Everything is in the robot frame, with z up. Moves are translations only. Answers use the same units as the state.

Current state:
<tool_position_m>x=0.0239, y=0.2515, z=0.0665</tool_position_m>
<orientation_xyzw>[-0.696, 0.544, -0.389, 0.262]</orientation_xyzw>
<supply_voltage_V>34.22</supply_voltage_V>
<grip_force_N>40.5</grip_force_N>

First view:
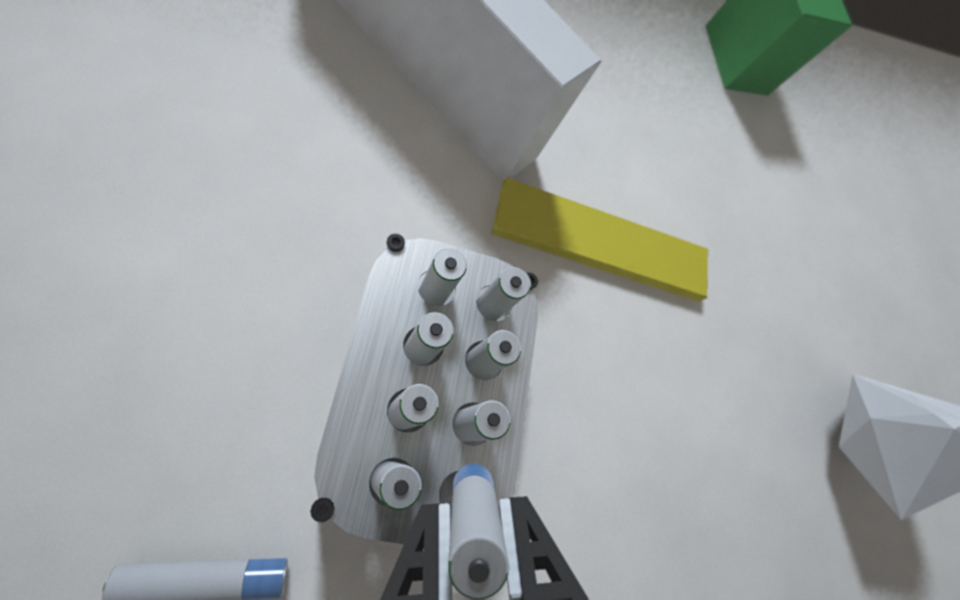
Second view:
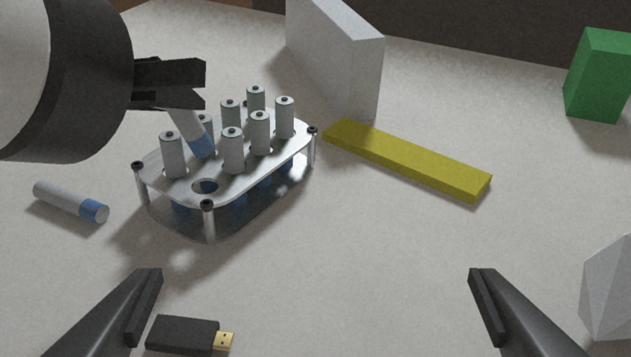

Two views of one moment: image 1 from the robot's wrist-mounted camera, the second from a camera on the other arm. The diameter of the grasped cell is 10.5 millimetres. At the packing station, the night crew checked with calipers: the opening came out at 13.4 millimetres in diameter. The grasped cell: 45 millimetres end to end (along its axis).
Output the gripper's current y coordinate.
0.2515
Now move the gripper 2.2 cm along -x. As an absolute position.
x=0.0019, y=0.2515, z=0.0665
